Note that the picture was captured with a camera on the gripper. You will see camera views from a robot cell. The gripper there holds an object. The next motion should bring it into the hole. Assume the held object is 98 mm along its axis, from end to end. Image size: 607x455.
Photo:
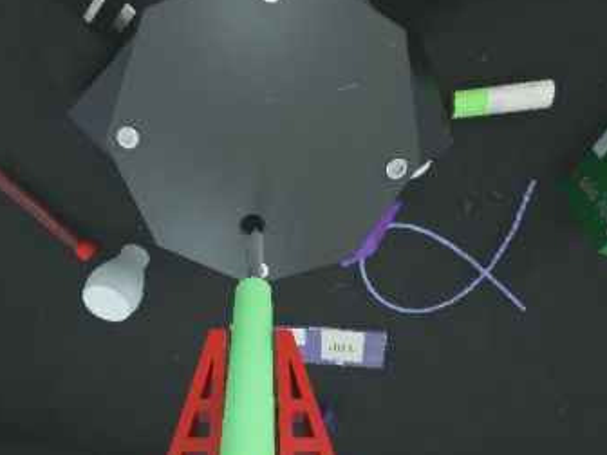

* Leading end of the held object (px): [255, 229]
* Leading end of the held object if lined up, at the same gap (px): [252, 229]
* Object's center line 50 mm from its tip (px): [252, 318]
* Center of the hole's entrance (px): [252, 227]
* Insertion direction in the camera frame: [0.01, -0.58, 0.82]
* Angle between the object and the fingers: 25°
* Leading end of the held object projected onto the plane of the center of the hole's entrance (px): [255, 227]
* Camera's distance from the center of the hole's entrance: 15.6 cm
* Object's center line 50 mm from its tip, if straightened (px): [256, 317]

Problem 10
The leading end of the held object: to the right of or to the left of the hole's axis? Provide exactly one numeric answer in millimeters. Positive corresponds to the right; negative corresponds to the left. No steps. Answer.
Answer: 1.2

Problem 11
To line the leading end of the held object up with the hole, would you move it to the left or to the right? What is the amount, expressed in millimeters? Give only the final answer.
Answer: Left, 1.2 mm
